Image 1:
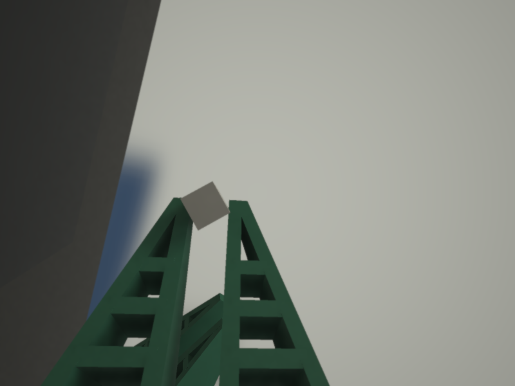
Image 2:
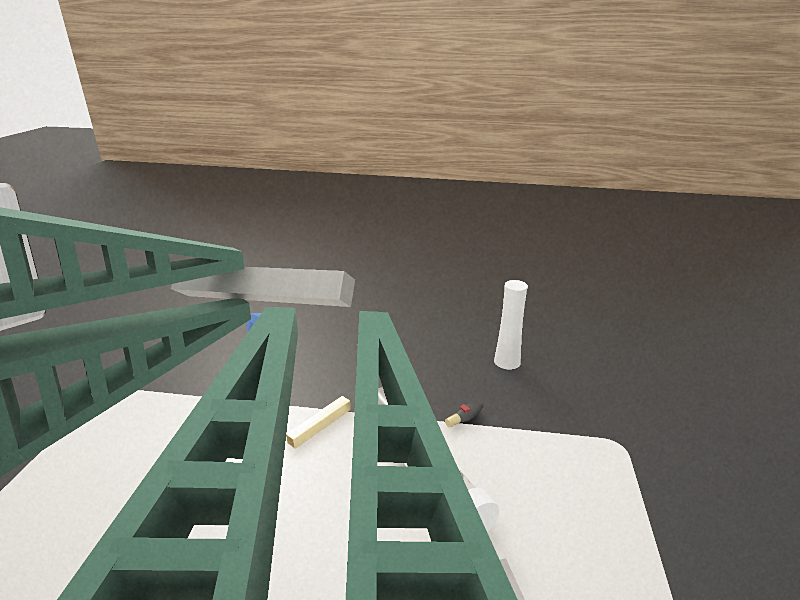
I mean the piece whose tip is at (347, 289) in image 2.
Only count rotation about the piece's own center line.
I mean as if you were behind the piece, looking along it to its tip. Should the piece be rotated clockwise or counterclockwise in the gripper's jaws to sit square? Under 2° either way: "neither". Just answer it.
clockwise

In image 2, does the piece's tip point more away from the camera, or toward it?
toward

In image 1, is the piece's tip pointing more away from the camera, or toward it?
away

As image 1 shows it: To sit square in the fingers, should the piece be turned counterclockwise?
no
